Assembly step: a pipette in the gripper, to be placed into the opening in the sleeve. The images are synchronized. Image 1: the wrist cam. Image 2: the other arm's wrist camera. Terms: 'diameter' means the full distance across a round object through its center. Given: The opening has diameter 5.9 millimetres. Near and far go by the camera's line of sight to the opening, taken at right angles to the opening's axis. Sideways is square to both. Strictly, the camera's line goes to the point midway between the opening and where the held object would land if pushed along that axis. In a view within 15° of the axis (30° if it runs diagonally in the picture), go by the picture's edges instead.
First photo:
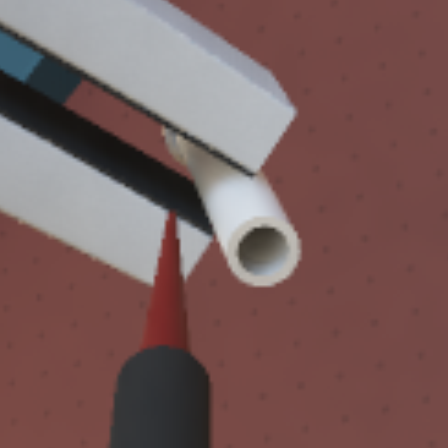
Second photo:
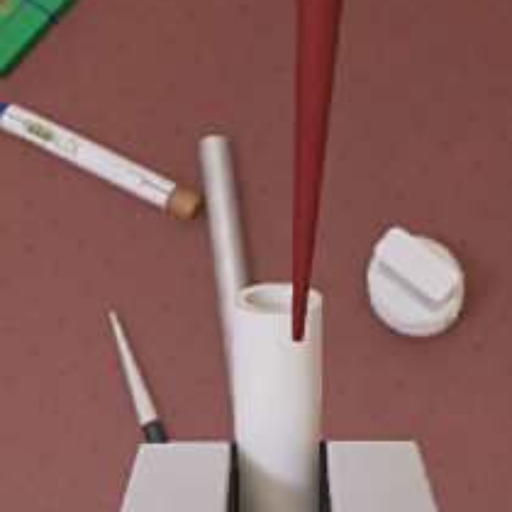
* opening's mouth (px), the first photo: (263, 251)
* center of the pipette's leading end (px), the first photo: (172, 216)
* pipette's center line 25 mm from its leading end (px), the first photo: (168, 291)
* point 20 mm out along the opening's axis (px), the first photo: (293, 313)
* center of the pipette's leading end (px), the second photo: (297, 339)
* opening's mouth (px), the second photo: (277, 298)
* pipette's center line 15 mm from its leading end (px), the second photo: (308, 175)
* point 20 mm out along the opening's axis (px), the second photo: (274, 88)
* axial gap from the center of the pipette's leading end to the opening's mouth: 0.5 mm
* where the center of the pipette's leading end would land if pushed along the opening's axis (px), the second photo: (297, 344)
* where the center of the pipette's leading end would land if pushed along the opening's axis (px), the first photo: (171, 214)
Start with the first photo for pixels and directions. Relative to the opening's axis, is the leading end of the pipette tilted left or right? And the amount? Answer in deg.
6° right
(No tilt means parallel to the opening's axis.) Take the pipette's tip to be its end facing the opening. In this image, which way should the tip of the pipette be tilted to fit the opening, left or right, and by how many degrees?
Left, 6 degrees
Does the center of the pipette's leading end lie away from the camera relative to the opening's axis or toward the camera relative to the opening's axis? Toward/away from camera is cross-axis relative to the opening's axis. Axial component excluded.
toward
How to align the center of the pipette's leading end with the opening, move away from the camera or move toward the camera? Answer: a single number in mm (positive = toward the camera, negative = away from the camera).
-8.2
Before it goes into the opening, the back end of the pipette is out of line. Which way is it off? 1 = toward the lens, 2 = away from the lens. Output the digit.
1
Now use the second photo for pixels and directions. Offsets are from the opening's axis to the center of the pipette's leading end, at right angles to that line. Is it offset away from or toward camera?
Toward
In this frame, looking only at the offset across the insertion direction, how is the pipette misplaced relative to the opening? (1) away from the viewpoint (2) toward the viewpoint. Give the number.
2
